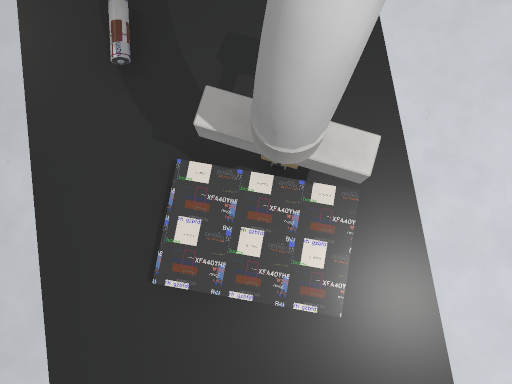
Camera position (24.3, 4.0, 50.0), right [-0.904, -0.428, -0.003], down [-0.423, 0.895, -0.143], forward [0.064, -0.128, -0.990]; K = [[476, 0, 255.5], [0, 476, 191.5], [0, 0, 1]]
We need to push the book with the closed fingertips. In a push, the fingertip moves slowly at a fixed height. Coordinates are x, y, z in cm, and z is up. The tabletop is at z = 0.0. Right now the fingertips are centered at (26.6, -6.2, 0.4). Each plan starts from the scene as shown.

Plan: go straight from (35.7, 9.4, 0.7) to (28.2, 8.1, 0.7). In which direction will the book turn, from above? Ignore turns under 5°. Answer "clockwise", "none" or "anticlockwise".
anticlockwise

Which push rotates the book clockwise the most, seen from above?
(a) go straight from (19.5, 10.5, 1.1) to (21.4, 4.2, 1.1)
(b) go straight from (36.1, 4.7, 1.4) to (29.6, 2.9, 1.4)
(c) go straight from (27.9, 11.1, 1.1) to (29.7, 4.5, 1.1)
(c)

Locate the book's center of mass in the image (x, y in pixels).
(257, 236)

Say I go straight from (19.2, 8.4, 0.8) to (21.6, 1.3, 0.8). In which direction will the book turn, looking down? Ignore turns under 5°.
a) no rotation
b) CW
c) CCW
c

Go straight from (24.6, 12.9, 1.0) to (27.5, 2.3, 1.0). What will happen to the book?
It slides, and turns clockwise by about 20° (seen from above).

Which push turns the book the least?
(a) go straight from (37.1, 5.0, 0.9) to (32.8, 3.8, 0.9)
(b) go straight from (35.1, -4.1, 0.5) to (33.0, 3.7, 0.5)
(a)

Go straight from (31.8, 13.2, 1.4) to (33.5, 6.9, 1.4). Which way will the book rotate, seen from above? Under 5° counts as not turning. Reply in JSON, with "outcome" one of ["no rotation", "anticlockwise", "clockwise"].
{"outcome": "clockwise"}

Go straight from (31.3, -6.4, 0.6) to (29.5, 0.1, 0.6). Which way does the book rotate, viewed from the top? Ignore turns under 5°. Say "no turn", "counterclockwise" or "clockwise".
counterclockwise

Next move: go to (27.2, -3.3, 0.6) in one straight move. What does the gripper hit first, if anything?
The book
